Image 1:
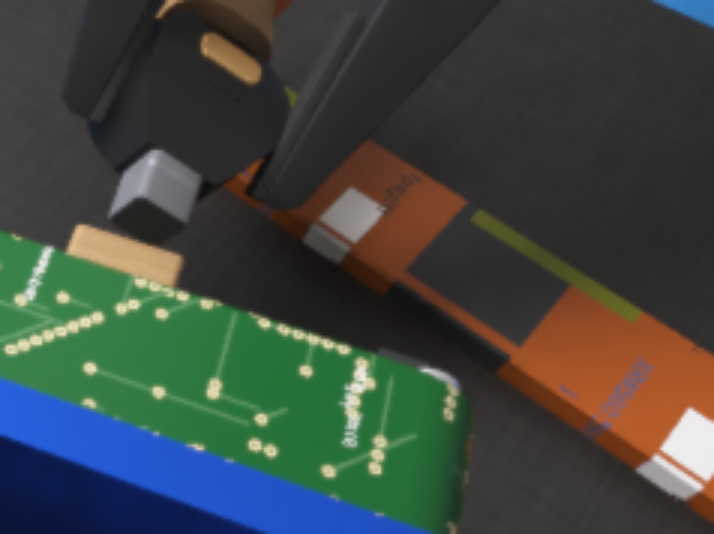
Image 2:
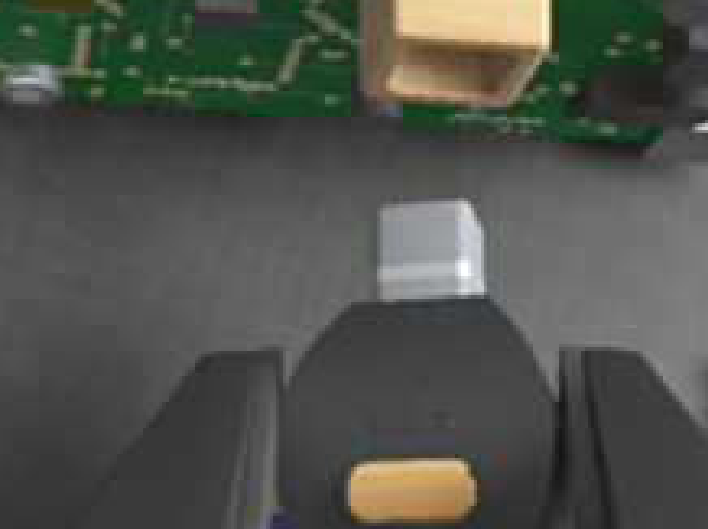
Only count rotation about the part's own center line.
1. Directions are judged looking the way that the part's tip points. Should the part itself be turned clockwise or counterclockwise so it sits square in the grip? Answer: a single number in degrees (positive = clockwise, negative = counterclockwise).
10.6
